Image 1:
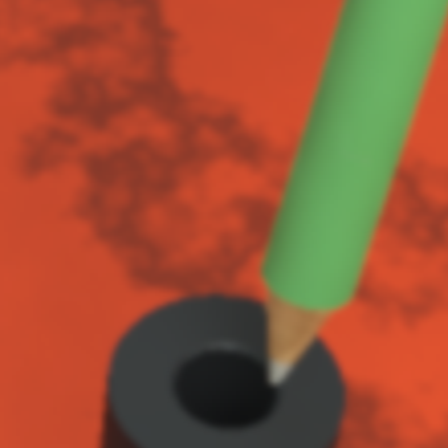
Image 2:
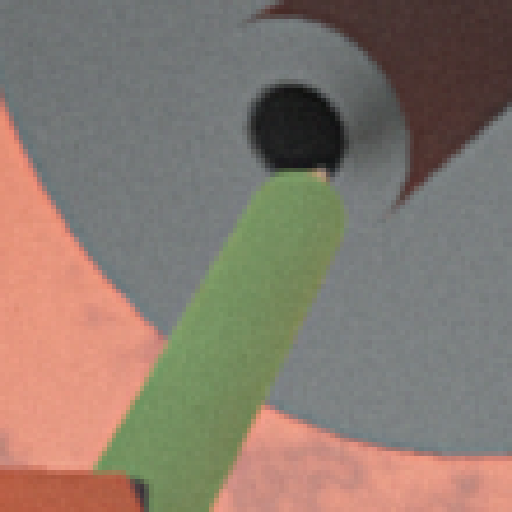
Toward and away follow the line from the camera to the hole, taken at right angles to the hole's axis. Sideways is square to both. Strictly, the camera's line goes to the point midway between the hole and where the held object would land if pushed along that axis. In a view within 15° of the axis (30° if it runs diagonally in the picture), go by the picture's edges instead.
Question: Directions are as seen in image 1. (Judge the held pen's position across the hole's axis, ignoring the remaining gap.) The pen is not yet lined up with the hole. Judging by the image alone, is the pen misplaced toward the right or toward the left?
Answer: Toward the right
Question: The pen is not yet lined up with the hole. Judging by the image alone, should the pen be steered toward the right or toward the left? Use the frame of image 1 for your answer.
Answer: Toward the left
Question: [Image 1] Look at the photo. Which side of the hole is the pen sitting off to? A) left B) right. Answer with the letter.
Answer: B
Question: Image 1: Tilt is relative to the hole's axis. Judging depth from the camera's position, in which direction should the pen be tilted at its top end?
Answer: Toward the camera's position
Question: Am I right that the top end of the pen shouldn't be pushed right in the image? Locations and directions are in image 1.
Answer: Yes
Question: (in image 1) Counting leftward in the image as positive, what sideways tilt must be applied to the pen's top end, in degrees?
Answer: 6°
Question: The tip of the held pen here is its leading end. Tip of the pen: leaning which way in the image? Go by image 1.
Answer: Left
